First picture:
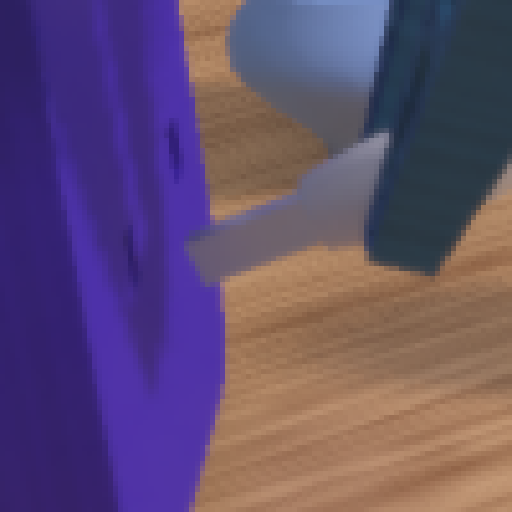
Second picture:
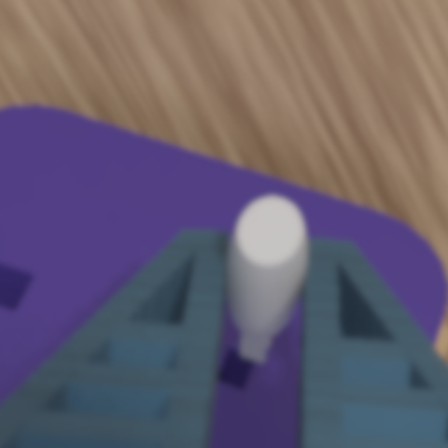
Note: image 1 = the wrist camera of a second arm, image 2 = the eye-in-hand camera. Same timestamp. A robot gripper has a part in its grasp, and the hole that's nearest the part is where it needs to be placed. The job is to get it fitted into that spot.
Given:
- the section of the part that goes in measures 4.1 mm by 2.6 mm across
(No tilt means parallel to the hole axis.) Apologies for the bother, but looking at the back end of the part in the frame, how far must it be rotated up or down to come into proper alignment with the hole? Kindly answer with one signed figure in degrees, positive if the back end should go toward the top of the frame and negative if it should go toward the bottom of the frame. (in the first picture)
-15°

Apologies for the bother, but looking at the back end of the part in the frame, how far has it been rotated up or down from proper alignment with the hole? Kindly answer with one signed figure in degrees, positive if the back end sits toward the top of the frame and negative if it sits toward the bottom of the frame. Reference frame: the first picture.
+15°

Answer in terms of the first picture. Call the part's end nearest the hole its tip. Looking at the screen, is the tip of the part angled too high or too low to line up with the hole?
Too low

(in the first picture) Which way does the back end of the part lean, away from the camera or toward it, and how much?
Toward the camera, 7 degrees.

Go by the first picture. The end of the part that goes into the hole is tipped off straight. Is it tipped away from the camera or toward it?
away

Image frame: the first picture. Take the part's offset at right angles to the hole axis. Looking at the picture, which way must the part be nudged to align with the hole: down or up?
Up

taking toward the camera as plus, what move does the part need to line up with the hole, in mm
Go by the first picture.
-1.6 mm

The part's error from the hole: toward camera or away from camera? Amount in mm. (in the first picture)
Toward camera, 1.6 mm.
